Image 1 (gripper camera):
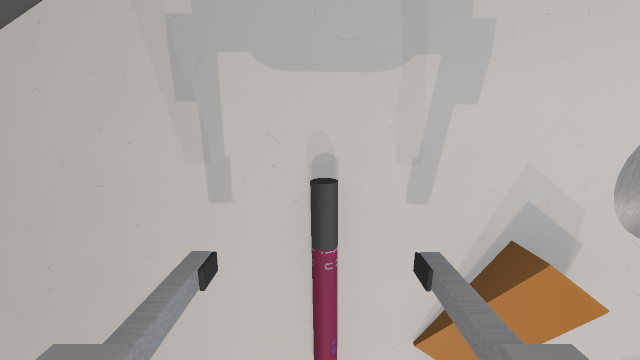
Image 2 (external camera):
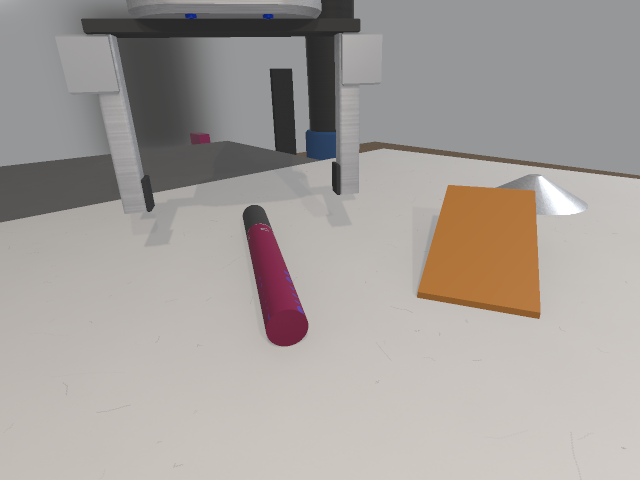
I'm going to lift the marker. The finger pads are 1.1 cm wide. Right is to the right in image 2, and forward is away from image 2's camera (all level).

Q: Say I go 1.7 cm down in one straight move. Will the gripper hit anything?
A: No.
